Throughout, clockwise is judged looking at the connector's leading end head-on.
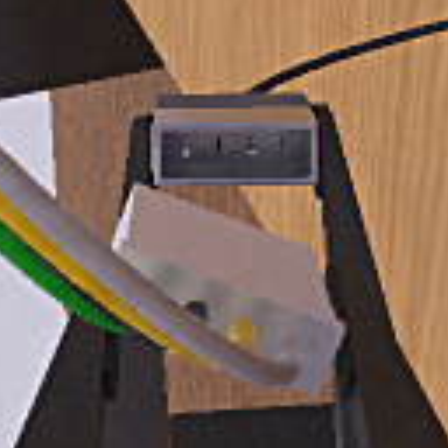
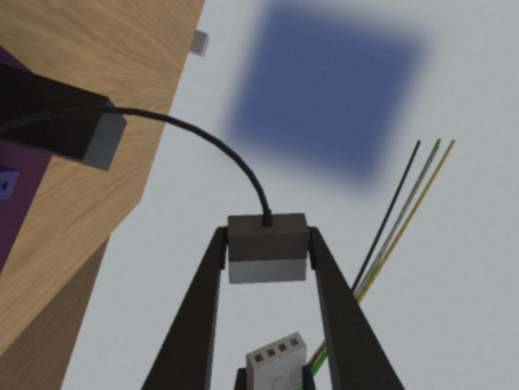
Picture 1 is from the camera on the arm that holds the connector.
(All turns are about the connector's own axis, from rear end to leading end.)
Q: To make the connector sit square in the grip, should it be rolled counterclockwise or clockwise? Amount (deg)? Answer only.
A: Clockwise, 21.7 degrees
